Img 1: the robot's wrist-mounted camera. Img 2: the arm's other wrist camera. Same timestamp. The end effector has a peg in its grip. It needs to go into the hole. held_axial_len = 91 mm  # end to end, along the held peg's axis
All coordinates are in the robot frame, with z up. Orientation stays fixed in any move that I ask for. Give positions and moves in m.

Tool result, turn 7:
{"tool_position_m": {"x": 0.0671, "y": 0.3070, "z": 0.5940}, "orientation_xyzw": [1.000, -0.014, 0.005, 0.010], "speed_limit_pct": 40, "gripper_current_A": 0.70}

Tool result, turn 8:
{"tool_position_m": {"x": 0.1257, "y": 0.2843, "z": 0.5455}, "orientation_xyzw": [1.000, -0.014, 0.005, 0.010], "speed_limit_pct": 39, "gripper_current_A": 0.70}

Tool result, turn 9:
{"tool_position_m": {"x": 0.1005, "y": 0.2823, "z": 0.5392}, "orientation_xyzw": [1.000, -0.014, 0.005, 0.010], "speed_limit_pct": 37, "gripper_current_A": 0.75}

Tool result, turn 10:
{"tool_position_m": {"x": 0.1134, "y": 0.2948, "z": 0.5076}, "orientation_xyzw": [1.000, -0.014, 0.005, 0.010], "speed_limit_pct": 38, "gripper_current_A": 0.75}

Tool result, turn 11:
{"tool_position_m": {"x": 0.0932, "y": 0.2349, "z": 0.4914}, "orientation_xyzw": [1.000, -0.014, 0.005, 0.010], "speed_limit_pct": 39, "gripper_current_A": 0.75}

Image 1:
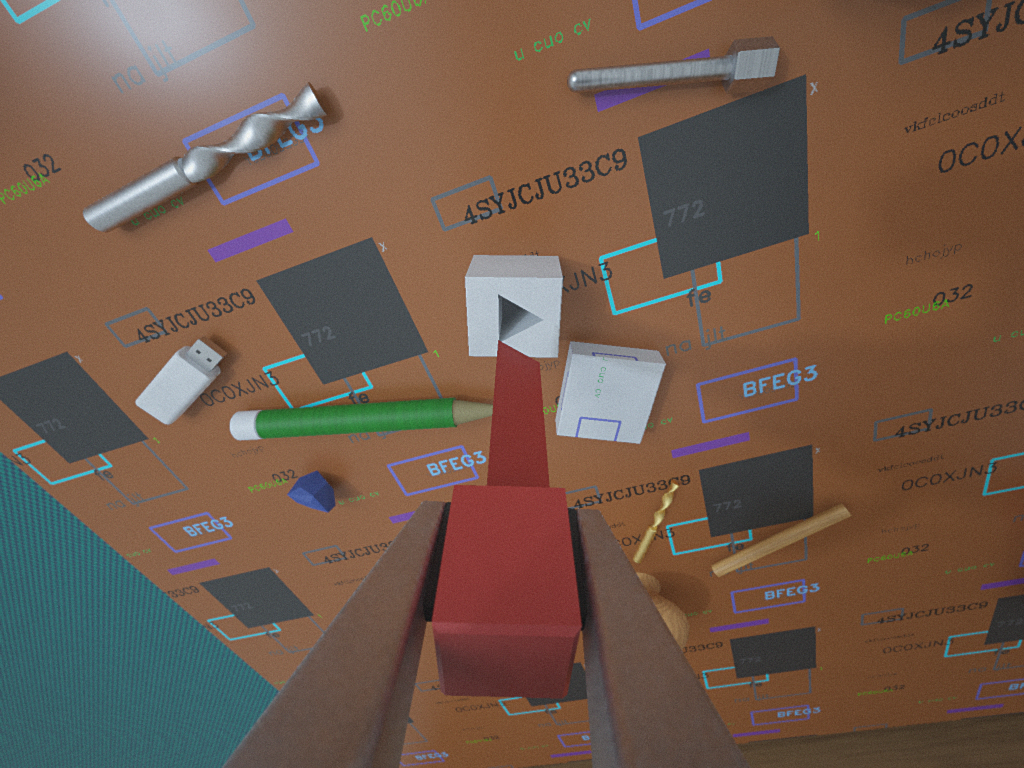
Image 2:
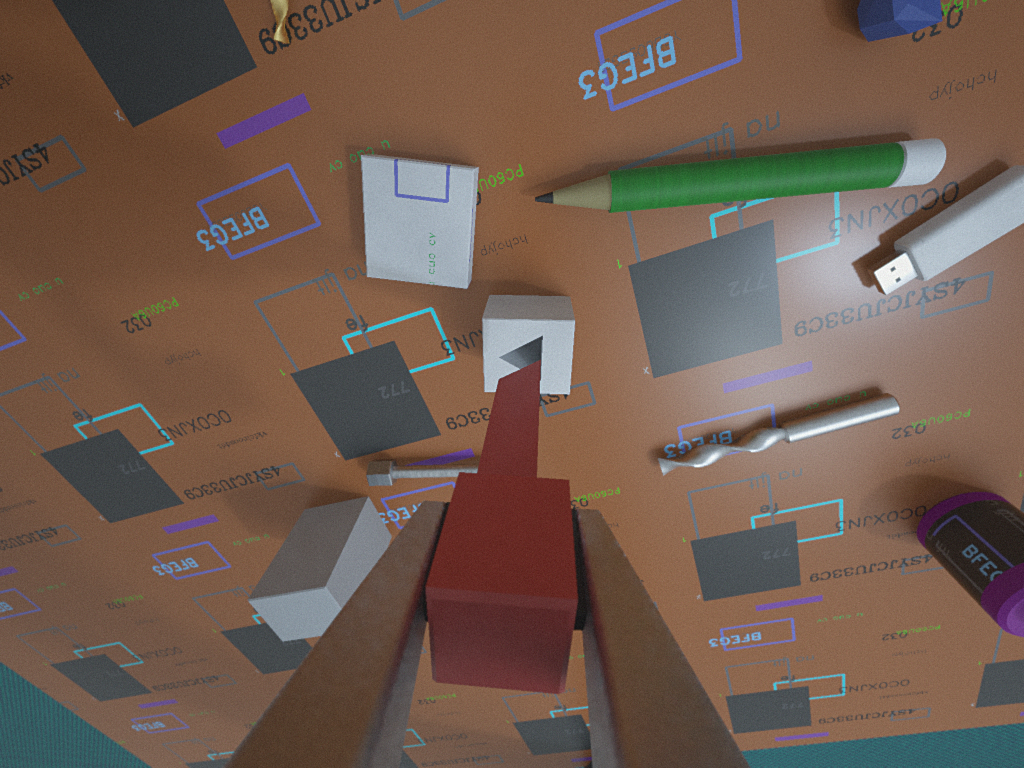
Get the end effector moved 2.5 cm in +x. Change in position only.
{"x": 0.0250, "y": 0.0000, "z": 0.0000}
